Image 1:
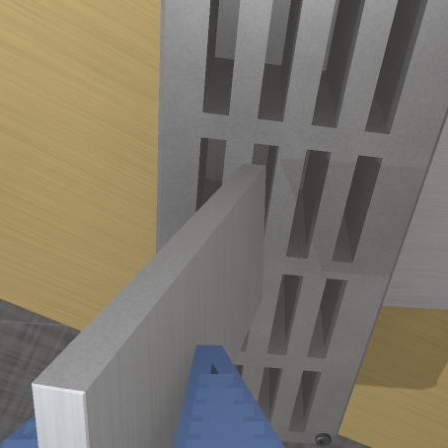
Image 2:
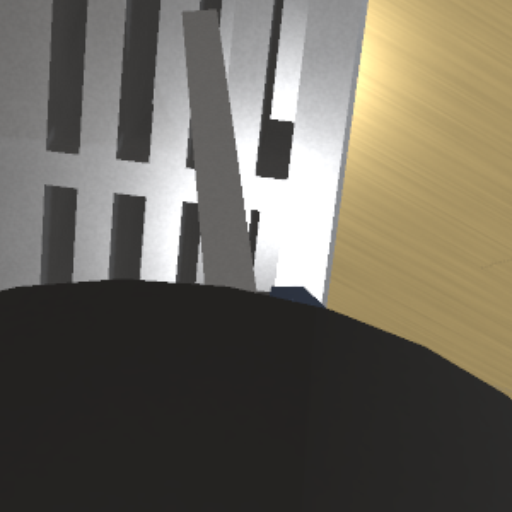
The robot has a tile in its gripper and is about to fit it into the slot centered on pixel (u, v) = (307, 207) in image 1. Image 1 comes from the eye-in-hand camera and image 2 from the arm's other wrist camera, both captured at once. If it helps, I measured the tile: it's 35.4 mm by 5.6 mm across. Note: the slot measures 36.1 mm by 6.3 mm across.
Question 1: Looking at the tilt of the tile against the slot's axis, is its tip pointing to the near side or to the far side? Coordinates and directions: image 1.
Far side
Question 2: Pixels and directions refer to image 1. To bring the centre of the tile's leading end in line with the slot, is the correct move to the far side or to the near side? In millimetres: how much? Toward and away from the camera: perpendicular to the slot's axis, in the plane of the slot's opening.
Far side, 2 mm
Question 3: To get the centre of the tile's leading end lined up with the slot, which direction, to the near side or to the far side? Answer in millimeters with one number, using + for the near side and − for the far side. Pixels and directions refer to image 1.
-2
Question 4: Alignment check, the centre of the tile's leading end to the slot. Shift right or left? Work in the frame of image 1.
Right
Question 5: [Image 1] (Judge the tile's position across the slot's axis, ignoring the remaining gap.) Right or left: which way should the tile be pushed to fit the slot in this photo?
It should be pushed to the right.
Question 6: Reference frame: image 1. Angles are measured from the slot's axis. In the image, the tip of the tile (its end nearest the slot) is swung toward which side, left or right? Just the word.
right
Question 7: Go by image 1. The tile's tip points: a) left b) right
b
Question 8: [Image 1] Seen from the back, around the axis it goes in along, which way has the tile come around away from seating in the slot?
Counterclockwise
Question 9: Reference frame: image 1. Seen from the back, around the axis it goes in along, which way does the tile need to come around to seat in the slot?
Clockwise
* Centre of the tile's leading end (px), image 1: (253, 233)
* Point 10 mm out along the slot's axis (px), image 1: (309, 231)
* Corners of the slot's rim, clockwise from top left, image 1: (306, 149), (331, 152), (307, 258), (285, 256)
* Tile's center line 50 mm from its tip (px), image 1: (186, 342)
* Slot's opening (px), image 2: (139, 70)
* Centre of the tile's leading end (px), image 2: (205, 98)
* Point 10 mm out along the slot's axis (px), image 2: (126, 85)
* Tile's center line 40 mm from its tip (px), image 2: (223, 261)
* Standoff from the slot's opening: 13 mm
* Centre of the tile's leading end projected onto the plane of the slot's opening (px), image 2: (215, 78)
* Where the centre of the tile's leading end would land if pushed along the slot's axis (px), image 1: (254, 202)
